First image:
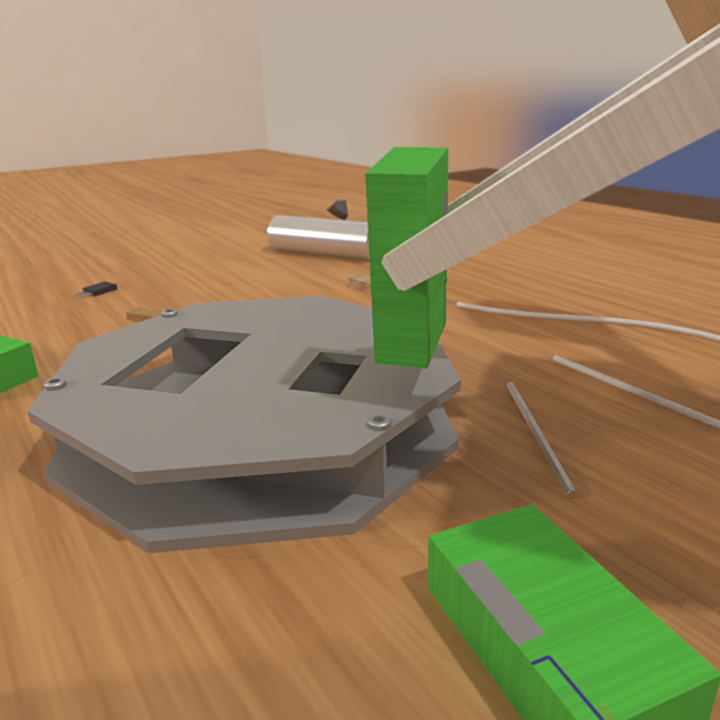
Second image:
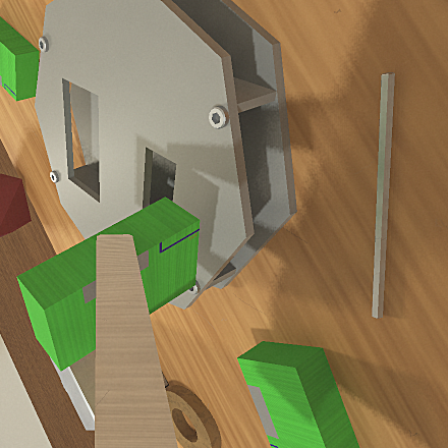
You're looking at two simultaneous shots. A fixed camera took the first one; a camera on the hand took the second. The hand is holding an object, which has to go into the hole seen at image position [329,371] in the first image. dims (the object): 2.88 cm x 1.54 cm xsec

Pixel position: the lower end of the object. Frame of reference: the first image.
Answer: [412, 342]

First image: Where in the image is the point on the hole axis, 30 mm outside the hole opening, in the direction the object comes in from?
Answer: [325, 282]

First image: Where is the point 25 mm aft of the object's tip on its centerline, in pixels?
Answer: [410, 264]

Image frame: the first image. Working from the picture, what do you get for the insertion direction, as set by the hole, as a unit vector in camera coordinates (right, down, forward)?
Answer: [0.03, 0.91, 0.40]

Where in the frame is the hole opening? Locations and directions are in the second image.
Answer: [157, 191]

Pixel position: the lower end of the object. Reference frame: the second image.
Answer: [180, 242]

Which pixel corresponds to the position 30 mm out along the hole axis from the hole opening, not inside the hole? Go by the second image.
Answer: [92, 217]

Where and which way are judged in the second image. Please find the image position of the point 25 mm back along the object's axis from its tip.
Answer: [120, 278]

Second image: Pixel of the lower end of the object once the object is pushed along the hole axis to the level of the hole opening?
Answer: [210, 228]

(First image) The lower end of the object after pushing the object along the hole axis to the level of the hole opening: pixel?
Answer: [411, 382]

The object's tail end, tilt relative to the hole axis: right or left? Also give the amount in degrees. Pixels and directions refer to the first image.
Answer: 2 degrees left

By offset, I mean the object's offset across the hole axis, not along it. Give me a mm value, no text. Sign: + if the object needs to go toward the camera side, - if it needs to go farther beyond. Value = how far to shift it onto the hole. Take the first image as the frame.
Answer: -9

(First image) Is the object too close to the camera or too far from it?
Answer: Too close

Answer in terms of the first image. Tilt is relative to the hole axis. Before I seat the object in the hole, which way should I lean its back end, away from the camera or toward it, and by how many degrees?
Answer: Away from the camera, by 6 degrees.

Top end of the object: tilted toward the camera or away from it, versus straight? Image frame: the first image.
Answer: Toward

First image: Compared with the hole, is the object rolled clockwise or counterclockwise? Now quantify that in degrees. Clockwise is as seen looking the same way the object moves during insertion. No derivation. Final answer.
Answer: 1 degree clockwise

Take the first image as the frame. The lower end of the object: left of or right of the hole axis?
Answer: right

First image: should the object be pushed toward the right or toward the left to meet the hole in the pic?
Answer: toward the left

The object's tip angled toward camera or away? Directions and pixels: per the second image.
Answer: toward

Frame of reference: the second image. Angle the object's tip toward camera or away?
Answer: away

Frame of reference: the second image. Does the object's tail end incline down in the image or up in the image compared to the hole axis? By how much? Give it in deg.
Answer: 5 degrees down
